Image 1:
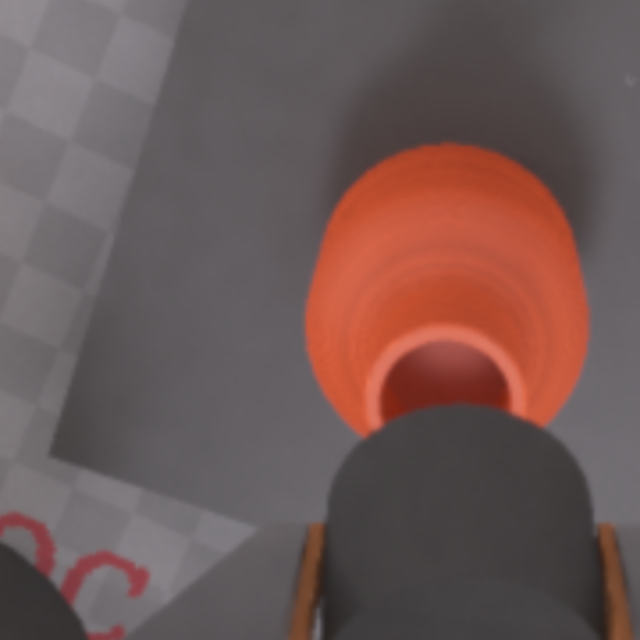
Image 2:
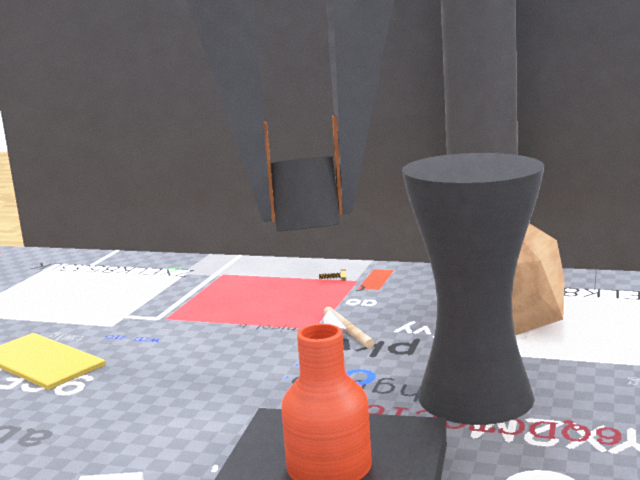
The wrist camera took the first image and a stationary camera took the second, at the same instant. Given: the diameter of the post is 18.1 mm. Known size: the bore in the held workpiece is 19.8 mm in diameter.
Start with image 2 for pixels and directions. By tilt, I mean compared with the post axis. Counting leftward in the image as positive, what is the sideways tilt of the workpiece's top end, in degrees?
2°

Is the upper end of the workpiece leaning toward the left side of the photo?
Yes

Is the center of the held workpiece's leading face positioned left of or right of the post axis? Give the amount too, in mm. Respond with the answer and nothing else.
1 mm left

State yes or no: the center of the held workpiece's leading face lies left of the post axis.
Yes

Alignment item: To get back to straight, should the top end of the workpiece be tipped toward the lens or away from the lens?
The top end should be tipped 14° toward the lens.

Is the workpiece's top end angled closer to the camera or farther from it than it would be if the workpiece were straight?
It's angled farther from the camera.

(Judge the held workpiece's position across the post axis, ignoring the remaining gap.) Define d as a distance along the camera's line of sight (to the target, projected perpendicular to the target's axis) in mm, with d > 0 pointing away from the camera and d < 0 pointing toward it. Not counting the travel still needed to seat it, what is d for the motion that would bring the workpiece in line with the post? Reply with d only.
3

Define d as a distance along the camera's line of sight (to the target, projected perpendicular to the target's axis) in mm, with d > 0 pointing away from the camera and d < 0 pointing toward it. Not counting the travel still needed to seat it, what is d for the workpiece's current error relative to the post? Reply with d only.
-3
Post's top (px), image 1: (445, 404)
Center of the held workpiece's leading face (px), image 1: (459, 515)
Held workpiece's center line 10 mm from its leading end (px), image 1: (461, 581)
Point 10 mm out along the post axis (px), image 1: (444, 433)
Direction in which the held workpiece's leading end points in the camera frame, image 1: [-0.02, -0.61, 0.79]
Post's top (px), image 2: (319, 331)
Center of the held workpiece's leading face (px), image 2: (308, 227)
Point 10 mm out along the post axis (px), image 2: (317, 308)
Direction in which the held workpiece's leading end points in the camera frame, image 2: [0.11, 0.99, 0.04]
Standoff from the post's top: 44 mm
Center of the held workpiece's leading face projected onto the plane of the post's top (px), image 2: (316, 335)
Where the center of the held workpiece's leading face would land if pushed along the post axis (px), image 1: (460, 376)

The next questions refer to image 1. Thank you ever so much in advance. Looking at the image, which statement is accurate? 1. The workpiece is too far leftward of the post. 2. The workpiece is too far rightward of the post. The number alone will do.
2

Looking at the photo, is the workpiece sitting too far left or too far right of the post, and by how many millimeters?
Too far right, 2 mm
